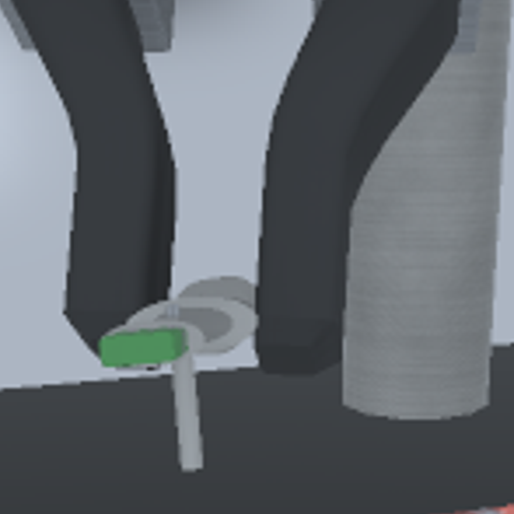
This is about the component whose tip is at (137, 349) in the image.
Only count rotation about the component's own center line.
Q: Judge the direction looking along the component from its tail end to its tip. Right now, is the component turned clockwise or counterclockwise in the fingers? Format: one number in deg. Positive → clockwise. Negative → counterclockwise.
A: 7
